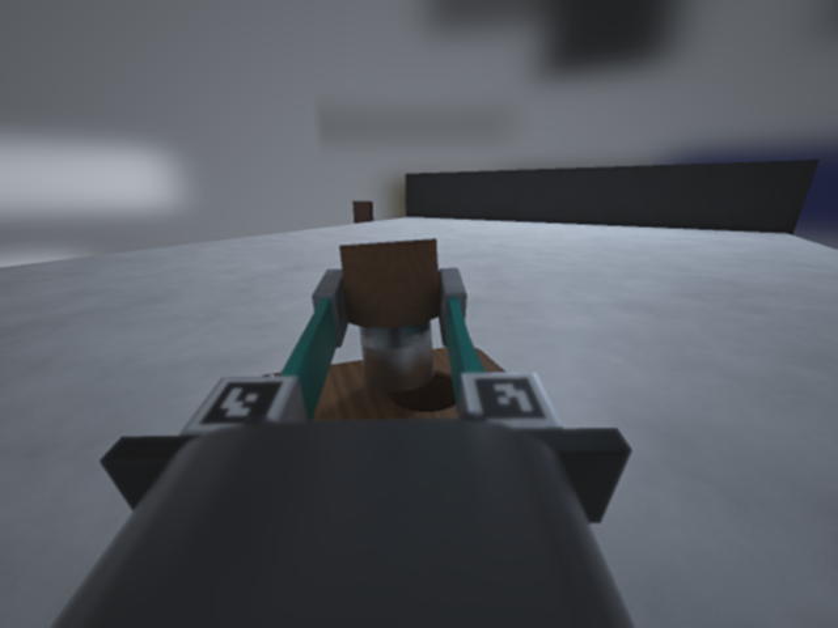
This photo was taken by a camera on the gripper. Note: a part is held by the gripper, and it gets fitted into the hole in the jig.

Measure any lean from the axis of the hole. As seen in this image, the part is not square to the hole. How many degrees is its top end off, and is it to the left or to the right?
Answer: 4 degrees, to the left
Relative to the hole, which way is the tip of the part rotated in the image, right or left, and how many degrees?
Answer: Right, 4 degrees
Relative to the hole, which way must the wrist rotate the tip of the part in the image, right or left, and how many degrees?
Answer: Left, 4 degrees
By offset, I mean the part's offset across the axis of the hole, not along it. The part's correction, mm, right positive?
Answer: 10.4 mm
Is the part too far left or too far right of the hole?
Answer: left
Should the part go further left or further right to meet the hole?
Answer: right
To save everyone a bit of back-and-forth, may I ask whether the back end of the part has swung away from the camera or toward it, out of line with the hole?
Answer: Away
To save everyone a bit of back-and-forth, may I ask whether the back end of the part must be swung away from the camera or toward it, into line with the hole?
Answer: Toward
